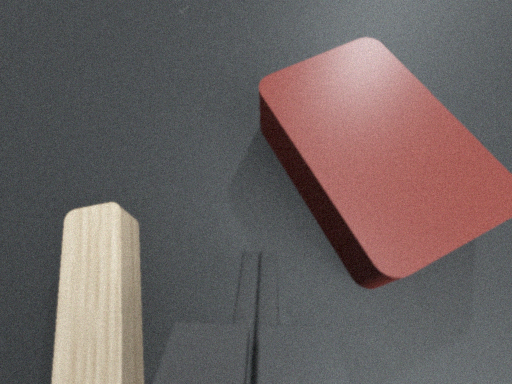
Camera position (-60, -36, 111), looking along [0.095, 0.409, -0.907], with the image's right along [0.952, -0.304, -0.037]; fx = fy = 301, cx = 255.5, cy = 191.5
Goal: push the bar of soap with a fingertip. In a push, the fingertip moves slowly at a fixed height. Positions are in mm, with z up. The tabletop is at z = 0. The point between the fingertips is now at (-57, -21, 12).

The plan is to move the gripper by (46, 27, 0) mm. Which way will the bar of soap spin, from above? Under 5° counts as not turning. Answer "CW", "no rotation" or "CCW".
no rotation

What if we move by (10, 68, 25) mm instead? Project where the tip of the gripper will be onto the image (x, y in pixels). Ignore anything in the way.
(222, 60)
